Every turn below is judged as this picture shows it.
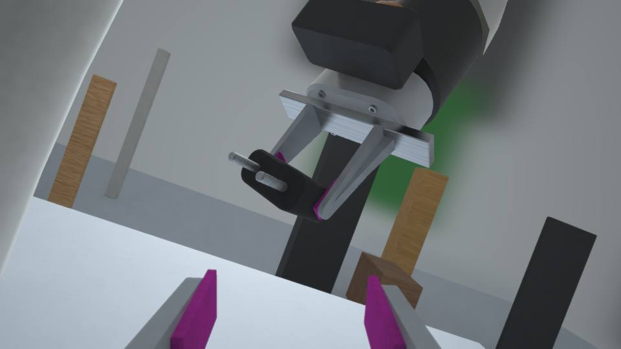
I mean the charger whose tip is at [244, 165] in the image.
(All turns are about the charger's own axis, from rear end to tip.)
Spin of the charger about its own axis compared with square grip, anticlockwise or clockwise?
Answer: Clockwise
